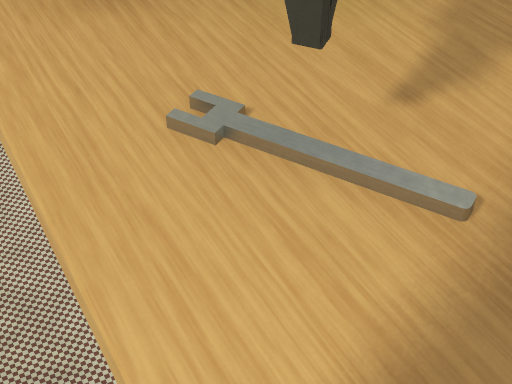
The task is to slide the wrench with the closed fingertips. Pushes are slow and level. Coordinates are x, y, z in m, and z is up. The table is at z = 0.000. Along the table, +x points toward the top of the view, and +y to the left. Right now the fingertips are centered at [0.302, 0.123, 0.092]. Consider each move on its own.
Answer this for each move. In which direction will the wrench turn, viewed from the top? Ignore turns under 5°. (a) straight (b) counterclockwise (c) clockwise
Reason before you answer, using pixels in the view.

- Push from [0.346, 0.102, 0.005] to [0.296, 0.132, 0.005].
Center of mass: [301, 149]
Path: [335, 130] to [290, 182]
Looking along the push, its line passes 0.009 m left of the center of mass.
Pushing on the left turns it clockwise.
Answer: c

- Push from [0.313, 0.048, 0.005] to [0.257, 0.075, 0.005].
Center of mass: [301, 149]
Path: [430, 162] to [400, 228]
Looking along the push, its line passes 0.074 m left of the center of mass.
Pushing on the left turns it clockwise.
Answer: c
